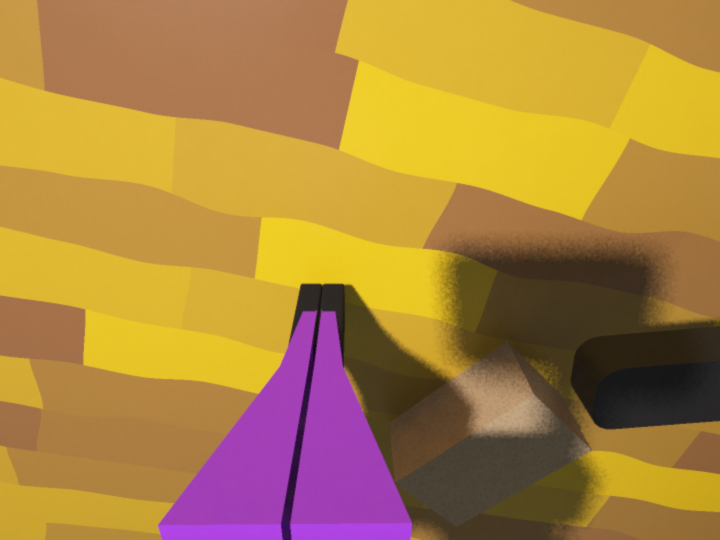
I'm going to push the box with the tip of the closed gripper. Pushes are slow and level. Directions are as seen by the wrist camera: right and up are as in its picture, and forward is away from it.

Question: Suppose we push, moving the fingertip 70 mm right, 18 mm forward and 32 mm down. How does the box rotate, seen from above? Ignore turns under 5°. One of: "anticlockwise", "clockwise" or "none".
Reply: clockwise
